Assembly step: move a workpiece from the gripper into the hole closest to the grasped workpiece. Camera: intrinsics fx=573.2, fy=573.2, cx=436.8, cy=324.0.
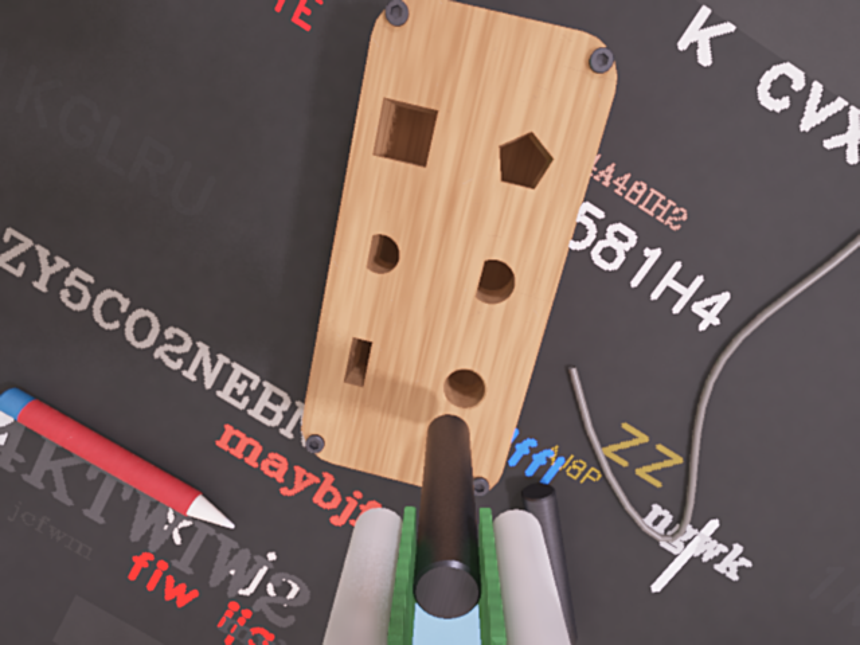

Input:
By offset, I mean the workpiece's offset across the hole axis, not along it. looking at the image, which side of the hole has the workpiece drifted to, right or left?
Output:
left
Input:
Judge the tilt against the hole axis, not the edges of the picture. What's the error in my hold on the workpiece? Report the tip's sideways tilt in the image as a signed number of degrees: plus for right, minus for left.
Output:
-4°
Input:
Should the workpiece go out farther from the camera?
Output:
No
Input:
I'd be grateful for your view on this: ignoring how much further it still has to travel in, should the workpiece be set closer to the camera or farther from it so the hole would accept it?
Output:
closer
